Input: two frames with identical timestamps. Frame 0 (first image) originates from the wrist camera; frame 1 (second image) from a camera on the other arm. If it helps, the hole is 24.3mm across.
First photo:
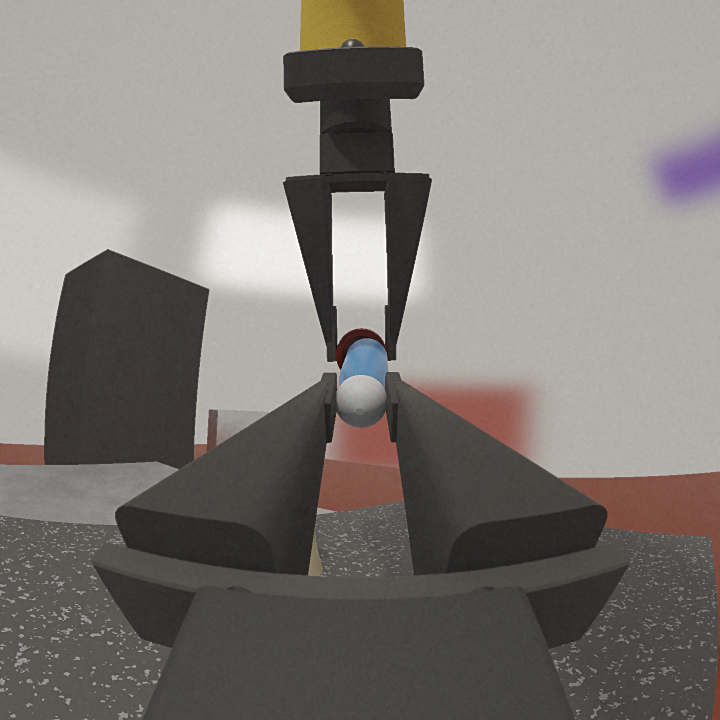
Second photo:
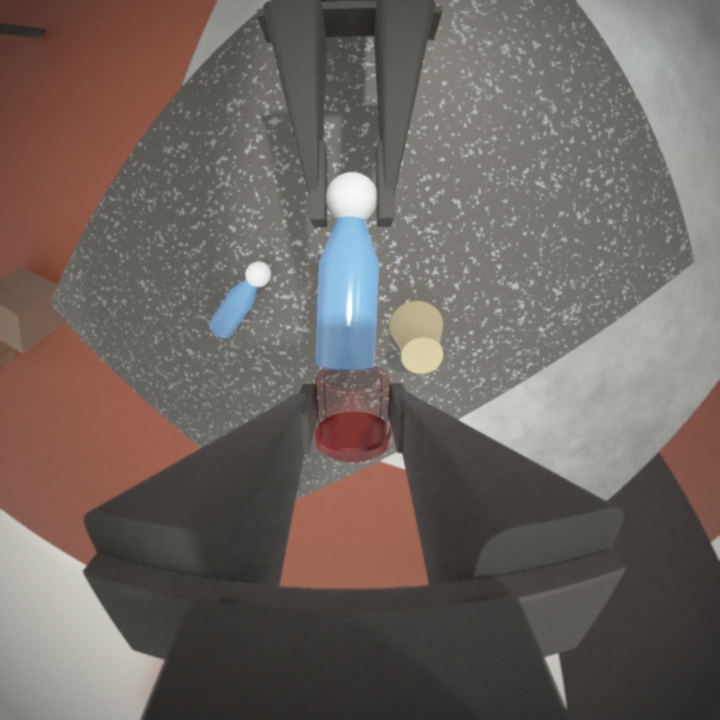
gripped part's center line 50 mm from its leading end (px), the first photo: (363, 386)
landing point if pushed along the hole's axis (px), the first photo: (366, 357)
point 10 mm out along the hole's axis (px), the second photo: (352, 353)
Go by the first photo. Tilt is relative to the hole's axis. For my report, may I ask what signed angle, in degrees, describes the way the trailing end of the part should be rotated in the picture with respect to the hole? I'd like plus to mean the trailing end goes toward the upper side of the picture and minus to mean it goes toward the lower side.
+11°
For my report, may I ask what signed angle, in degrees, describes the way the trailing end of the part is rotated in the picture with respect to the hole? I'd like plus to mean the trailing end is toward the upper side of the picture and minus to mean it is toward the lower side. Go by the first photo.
-11°
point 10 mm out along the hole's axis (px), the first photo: (361, 356)
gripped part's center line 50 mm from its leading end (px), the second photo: (349, 243)
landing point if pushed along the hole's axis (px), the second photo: (345, 375)
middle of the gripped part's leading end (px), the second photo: (344, 365)
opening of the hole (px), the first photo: (361, 355)
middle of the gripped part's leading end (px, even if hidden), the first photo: (366, 358)
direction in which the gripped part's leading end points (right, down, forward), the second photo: [-0.04, 0.99, 0.16]
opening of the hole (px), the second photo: (352, 376)
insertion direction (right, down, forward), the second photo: [0.01, 0.94, 0.35]
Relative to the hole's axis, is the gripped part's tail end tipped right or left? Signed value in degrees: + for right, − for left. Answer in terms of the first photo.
-3
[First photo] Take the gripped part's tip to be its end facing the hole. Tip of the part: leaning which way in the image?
Right
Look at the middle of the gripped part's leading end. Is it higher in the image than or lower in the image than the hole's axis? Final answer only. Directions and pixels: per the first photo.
lower
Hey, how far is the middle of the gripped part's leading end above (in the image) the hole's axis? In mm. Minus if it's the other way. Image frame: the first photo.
-1.1
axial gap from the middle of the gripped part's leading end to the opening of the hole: 4.6 mm
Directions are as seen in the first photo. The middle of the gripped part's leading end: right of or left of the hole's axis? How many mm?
right, 3.2 mm
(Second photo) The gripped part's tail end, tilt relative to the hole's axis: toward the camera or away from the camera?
away
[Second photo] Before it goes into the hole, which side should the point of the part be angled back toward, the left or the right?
It should be angled back toward the right.
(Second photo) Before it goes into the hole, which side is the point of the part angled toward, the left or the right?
It's angled toward the left.
